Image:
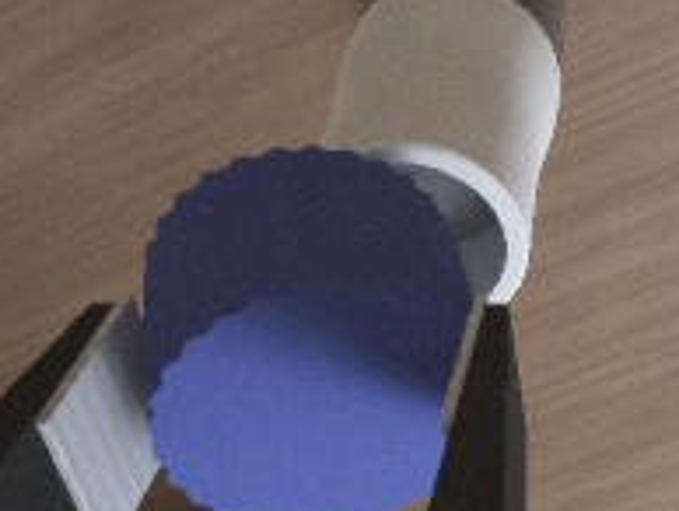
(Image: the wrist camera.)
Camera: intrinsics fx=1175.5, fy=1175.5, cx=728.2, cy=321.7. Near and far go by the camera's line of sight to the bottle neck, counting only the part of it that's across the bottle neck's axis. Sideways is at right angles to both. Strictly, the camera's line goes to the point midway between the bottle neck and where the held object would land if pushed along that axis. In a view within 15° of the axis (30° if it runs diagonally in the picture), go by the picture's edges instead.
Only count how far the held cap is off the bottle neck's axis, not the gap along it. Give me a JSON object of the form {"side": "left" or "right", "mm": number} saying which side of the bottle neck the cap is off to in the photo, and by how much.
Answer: {"side": "left", "mm": 10.1}
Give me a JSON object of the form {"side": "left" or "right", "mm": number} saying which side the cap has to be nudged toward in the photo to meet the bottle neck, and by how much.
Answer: {"side": "right", "mm": 10.1}
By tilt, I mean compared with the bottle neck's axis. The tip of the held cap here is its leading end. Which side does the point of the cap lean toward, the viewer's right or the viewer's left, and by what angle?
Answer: The viewer's left, 18°
